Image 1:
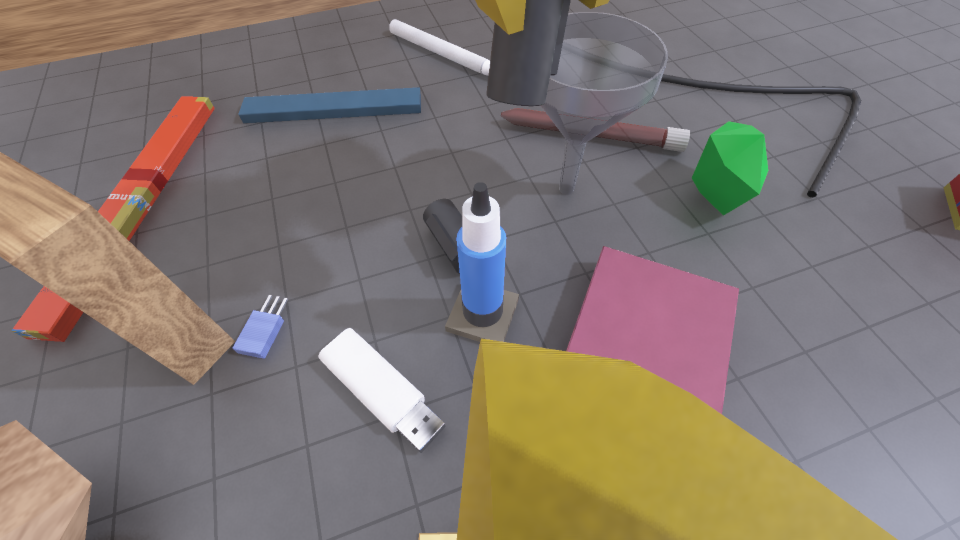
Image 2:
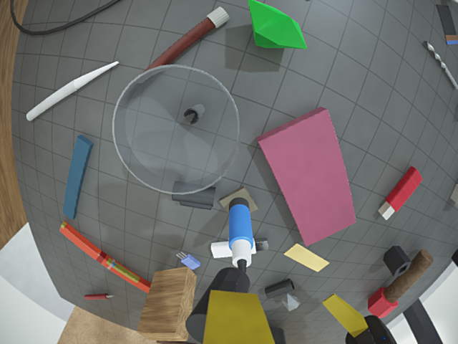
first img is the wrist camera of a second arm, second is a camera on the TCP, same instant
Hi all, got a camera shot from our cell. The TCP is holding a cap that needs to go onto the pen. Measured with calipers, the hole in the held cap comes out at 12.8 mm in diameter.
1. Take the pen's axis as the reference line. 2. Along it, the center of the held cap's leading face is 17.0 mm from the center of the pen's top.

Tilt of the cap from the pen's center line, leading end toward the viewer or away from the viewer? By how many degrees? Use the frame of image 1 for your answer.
25° toward

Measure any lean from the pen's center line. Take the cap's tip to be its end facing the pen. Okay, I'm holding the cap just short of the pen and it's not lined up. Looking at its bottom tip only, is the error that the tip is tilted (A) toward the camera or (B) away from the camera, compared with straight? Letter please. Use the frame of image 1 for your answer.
A

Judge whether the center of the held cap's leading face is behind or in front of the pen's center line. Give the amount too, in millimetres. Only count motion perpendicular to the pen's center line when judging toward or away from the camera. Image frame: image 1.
14.9 mm behind

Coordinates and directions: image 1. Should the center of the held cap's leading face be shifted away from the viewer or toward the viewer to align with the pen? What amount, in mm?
14.9 mm toward

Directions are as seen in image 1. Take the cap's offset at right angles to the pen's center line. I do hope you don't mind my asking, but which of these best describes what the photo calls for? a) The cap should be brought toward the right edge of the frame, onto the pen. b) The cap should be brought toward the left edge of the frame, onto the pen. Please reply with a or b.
b

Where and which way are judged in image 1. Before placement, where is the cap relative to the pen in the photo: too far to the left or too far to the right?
It's too far to the right.
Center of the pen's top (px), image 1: x=480, y=186
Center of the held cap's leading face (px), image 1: x=515, y=99
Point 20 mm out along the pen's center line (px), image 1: x=479, y=126
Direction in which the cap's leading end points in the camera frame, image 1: [-0.11, 0.85, 0.52]
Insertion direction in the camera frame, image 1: [0.01, 0.56, 0.83]
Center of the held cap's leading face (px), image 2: x=232, y=281
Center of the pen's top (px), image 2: x=242, y=273
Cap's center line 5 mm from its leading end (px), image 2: x=229, y=287
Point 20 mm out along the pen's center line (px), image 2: x=243, y=305
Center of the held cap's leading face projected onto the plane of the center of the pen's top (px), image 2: x=232, y=254
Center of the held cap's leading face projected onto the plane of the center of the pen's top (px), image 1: x=512, y=150

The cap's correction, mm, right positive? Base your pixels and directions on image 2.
4.8 mm

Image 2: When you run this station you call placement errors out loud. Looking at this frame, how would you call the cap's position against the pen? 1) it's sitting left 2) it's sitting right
1

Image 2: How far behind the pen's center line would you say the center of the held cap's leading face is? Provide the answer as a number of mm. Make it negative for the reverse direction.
-16.7

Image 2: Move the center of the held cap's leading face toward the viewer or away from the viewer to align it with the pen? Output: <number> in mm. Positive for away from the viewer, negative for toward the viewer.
16.7
